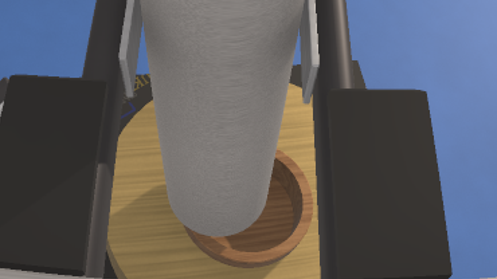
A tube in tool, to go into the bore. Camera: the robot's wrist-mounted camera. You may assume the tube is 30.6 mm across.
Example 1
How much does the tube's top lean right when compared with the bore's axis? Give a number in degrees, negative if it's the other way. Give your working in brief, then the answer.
Tip at (217, 190)
50 mm back along its center line: (219, 111)
If it were straight, that would be at (245, 114)
The difference has a component of 25.2 px left
At about 4.14 px/mm, that's 25.2 / 4.14 = 6.1 mm
Its top leans asin(6.1 / 50) = 7° that way, so its tip points right
Answer: -7
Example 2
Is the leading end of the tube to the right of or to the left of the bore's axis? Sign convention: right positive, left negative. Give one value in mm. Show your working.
Tip at (217, 190), bore at (248, 198)
Gap along the axis ≈ 2.1 mm
Pushed straight in, it lands at (216, 192)
Its miss has a component of 31.7 px left
Scale that way ≈ 3.23 px/mm
Offset = 31.7 / 3.23 = 9.8 mm
Answer: -9.8
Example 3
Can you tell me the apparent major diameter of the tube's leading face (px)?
99 px
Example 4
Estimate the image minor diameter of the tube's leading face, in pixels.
90 px
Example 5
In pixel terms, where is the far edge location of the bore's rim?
(267, 153)
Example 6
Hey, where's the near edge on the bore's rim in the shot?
(228, 247)
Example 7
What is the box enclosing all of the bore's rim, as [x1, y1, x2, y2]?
[192, 148, 302, 252]
